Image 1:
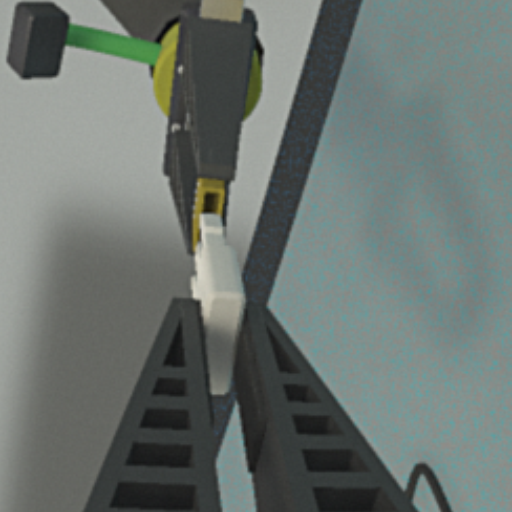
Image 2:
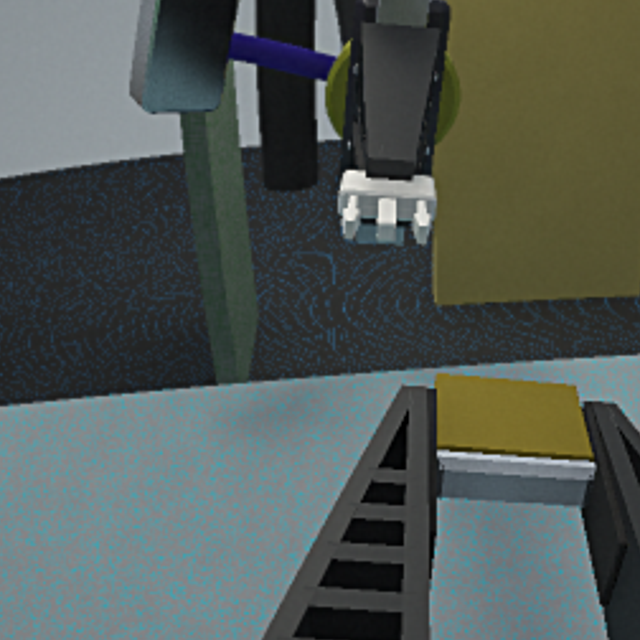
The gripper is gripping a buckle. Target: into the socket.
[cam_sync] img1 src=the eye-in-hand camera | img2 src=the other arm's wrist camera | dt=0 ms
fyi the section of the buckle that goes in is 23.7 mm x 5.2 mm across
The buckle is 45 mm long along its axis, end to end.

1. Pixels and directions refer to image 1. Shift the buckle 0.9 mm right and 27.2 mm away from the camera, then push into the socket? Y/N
No. Tilt the buckle's rear end 3 degrees left, pivoting on its tip. Then make that move, and push it straight in.
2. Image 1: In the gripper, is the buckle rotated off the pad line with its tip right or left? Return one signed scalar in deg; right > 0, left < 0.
0
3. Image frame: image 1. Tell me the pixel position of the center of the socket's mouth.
(208, 221)
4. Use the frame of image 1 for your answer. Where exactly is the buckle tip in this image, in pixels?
(205, 249)
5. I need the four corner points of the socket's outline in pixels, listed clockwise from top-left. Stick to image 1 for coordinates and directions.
(204, 191), (220, 192), (211, 249), (196, 248)
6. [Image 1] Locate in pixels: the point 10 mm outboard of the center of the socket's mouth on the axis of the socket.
(208, 234)
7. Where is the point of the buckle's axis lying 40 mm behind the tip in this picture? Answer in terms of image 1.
(217, 336)
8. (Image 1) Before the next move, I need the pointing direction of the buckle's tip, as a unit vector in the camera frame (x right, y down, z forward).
[-0.08, -0.56, 0.82]
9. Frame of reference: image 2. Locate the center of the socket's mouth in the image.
(503, 398)
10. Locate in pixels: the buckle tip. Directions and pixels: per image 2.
(385, 232)
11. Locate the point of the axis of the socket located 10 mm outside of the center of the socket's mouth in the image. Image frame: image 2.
(500, 371)
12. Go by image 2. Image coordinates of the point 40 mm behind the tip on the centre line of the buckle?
(387, 189)
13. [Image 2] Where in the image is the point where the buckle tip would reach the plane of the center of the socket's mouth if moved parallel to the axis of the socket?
(366, 365)
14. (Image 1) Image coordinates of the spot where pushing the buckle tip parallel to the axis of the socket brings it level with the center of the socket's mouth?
(204, 153)
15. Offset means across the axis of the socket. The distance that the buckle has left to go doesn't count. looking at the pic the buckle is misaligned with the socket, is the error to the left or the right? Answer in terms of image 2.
to the left
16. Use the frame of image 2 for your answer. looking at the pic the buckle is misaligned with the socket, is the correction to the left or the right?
to the right
